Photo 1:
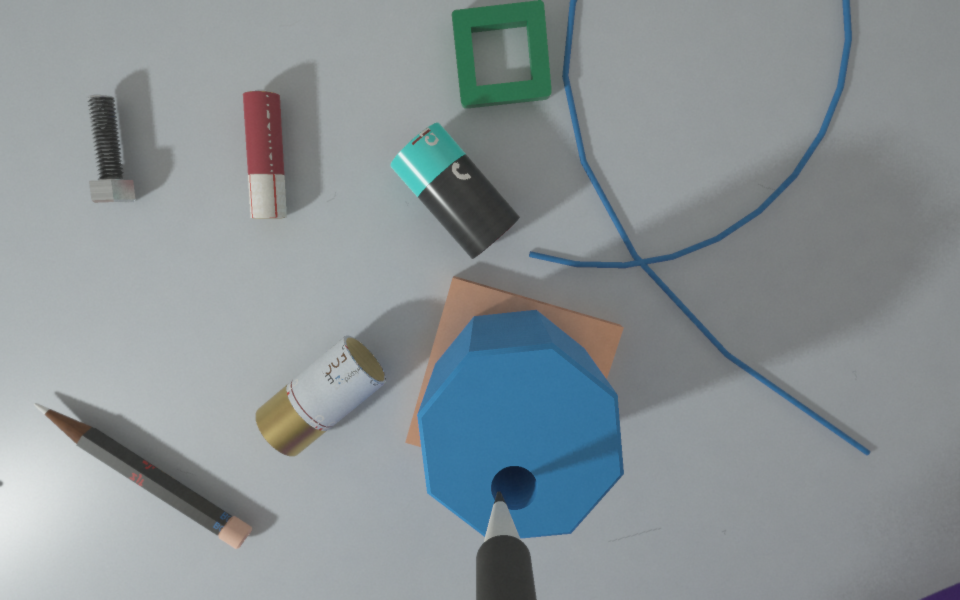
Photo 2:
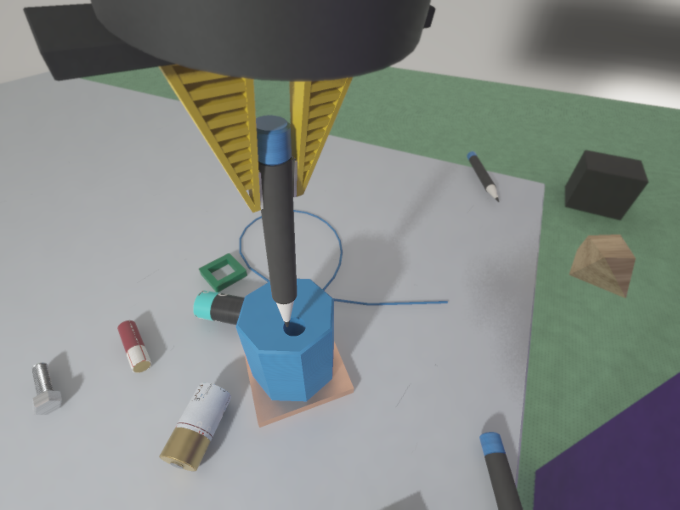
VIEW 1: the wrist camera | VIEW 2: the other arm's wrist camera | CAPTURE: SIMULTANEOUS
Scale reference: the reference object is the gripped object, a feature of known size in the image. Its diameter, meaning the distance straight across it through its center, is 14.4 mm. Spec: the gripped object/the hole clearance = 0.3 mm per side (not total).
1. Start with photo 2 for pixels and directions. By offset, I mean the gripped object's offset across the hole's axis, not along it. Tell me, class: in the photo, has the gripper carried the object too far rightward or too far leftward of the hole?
It has carried it too far leftward.
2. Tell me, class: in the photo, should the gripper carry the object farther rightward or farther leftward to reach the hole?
It should carry it farther rightward.
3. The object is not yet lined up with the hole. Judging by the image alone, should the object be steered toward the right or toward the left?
Toward the right
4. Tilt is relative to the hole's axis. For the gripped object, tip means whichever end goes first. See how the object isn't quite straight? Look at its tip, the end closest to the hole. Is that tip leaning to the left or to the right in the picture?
Left
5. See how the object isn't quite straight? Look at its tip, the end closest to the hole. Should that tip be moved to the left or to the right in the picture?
Right
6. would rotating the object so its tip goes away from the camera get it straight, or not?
no
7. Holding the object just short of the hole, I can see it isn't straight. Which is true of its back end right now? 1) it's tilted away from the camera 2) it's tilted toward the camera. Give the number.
2
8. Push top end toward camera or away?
away
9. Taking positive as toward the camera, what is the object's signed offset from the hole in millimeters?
+1.9 mm
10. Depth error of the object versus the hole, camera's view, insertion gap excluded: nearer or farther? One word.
nearer
